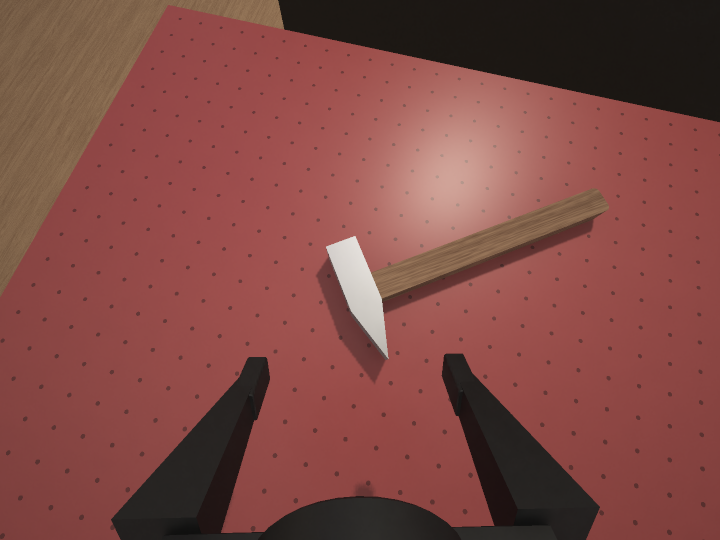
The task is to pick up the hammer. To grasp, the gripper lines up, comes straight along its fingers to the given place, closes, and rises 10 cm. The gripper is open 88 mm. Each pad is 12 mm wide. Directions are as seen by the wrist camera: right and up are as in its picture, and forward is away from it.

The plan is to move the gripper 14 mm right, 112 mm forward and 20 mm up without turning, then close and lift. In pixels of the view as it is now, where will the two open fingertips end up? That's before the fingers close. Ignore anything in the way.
(321, 306) and (426, 304)

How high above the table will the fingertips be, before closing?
11 mm

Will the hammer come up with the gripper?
Yes.

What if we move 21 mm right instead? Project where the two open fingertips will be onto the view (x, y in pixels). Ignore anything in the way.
(311, 368) and (484, 365)

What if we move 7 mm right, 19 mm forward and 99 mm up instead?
(290, 183) and (446, 181)

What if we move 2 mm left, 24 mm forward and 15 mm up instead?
(276, 329) and (428, 326)

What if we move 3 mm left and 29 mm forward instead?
(277, 354) and (425, 351)

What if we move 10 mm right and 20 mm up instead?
(288, 328) and (461, 325)

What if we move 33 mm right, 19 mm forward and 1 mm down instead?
(336, 360) and (492, 357)

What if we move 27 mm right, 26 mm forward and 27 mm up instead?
(326, 309) and (477, 307)

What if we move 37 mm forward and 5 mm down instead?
(285, 359) and (427, 356)
